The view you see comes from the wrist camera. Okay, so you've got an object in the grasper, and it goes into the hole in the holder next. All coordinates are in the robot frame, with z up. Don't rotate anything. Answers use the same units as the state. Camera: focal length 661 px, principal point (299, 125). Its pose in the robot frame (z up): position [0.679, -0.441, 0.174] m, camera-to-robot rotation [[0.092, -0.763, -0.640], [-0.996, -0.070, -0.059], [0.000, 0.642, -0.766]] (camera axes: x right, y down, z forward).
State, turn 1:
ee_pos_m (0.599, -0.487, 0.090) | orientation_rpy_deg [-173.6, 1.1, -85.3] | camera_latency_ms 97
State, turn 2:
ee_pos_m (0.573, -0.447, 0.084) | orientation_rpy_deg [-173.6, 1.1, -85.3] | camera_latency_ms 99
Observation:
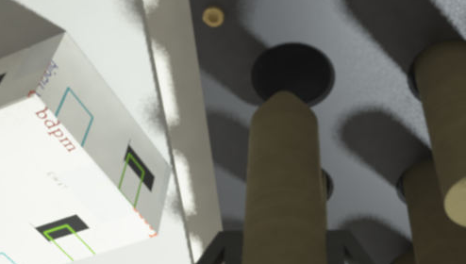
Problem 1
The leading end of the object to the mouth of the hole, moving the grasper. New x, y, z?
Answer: (0.580, -0.449, 0.083)
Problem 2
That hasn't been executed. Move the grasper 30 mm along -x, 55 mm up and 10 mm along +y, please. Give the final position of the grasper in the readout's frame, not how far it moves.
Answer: (0.543, -0.437, 0.139)
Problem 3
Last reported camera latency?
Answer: 99 ms
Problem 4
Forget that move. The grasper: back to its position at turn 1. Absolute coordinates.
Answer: (0.599, -0.487, 0.090)
